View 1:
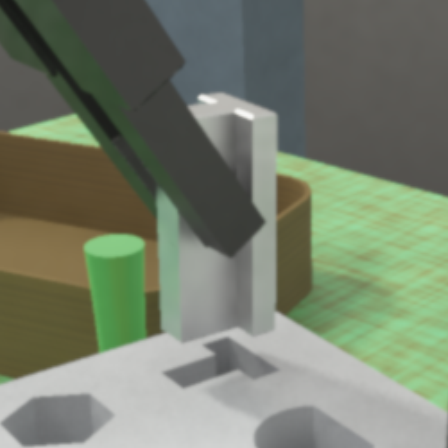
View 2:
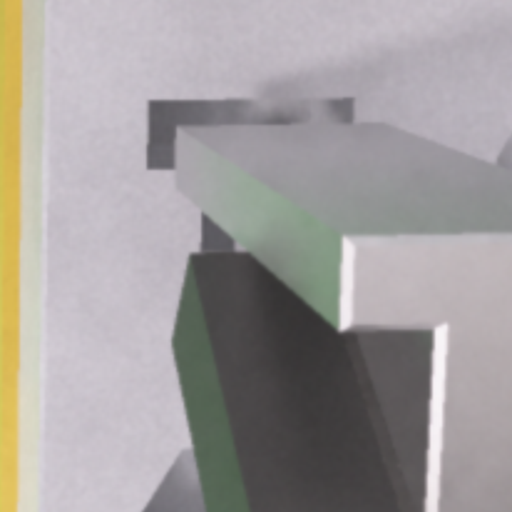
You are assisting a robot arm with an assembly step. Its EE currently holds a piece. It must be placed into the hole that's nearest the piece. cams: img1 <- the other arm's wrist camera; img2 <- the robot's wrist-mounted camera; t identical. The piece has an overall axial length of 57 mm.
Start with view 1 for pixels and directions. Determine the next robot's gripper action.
It's lined up and straight, so guide it straight in.
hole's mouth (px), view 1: [213, 366]
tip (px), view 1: [211, 326]
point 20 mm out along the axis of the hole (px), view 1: [210, 296]
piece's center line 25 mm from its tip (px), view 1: [209, 235]
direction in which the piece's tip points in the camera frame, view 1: [-0.03, 0.92, 0.40]
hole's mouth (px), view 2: [247, 200]
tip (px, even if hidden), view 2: [275, 226]
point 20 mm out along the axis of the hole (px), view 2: [296, 243]
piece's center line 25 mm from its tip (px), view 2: [349, 281]
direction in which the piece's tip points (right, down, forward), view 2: [-0.02, -0.16, 0.99]
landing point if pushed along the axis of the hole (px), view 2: [248, 202]
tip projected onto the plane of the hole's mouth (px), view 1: [213, 366]
